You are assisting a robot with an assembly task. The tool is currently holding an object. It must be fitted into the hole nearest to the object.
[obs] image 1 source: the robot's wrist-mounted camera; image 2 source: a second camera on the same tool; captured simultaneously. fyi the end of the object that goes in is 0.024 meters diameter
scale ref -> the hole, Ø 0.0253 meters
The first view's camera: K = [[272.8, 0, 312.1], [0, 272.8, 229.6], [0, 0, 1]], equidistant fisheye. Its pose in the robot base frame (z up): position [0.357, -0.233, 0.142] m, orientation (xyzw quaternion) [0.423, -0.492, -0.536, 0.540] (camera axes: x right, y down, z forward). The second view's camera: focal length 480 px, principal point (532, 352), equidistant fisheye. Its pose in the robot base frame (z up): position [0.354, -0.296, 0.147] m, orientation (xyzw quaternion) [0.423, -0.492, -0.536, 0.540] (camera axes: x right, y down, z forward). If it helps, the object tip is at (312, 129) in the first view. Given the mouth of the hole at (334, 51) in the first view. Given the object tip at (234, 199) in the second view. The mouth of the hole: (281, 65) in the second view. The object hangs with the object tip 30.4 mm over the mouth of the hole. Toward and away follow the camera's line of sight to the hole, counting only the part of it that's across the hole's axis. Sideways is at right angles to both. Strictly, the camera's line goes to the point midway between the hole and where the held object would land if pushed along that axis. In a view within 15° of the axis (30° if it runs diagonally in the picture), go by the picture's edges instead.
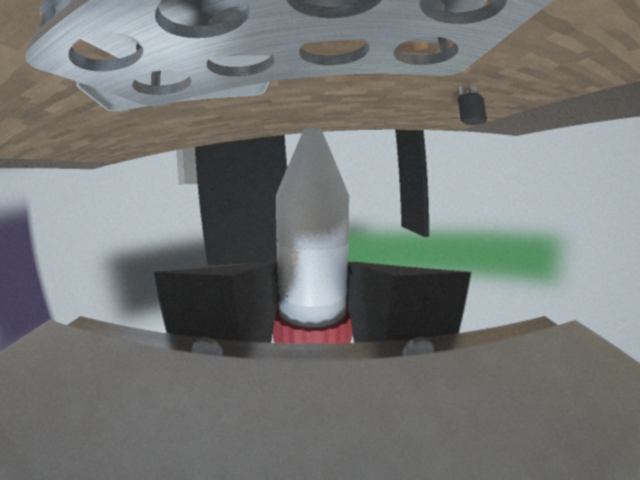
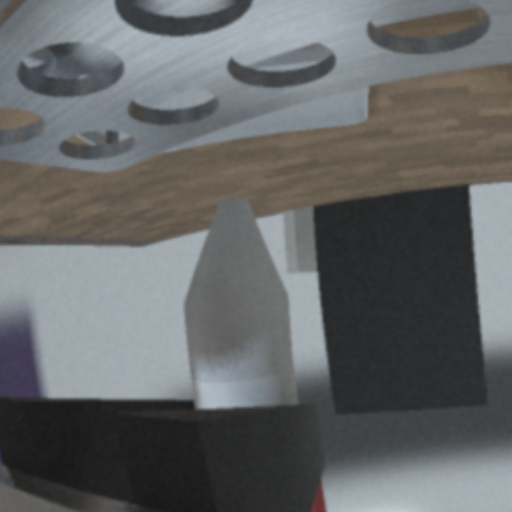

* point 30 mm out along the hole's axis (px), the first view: (342, 128)
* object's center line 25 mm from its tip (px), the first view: (312, 205)
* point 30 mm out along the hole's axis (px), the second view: (279, 190)
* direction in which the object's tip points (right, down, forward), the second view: [0.00, -0.98, -0.19]
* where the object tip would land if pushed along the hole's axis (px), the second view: (237, 72)
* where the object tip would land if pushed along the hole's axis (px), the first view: (305, 48)
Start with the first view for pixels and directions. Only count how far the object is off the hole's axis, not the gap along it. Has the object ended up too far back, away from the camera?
No
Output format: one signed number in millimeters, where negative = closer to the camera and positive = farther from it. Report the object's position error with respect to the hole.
-4
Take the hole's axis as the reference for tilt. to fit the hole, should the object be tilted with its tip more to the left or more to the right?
left
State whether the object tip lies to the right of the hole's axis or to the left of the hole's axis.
left
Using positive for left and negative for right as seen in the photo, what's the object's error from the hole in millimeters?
+10 mm
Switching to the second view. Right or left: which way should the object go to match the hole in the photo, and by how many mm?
Right, 10 mm
